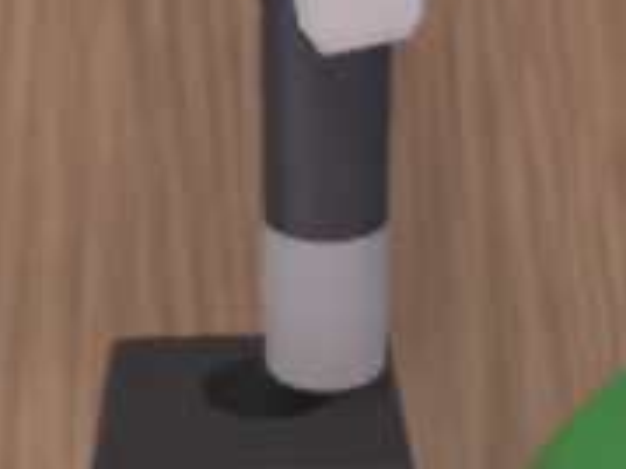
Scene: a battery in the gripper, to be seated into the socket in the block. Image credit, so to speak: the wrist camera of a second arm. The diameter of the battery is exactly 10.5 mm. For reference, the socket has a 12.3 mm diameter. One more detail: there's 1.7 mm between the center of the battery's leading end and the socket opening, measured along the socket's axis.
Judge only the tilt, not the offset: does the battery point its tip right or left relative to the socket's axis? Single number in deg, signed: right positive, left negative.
-0.4
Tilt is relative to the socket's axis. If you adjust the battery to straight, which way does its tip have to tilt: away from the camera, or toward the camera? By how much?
Toward the camera, 2.9 degrees
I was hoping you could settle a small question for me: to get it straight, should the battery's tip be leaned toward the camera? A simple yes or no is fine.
Yes
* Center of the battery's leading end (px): [325, 364]
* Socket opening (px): [271, 385]
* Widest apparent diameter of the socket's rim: 137 px
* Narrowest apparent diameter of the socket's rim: 64 px
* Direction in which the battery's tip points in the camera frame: [0.01, 0.86, 0.51]
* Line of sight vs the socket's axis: 62.4°
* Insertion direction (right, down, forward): [0.01, 0.89, 0.47]
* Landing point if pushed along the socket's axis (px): [325, 380]
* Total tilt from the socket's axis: 2.9°
